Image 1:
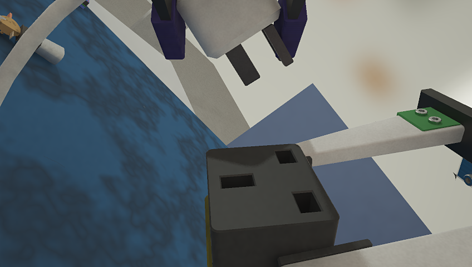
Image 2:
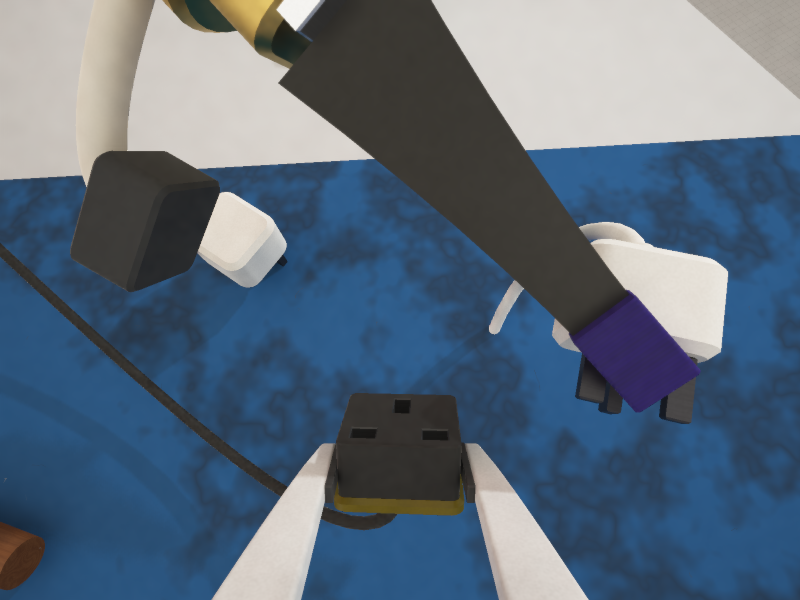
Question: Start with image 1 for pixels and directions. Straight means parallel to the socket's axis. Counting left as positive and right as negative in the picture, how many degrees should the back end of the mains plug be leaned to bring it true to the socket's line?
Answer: -32.8°

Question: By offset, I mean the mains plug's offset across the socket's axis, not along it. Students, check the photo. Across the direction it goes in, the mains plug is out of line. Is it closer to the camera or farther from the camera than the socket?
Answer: Farther

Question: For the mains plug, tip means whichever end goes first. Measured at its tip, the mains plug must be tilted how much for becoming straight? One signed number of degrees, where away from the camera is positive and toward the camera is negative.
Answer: +7.3°

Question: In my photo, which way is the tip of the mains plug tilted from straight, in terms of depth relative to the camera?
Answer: Toward the camera
